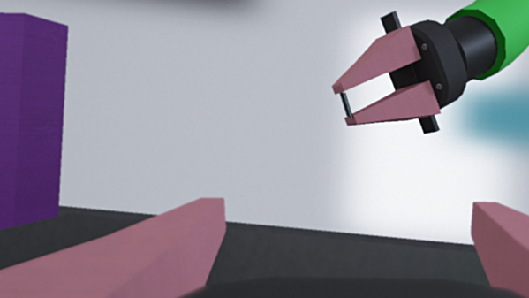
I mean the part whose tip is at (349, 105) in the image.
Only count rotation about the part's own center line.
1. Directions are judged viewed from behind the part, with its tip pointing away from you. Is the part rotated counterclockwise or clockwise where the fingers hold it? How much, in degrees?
4° counterclockwise
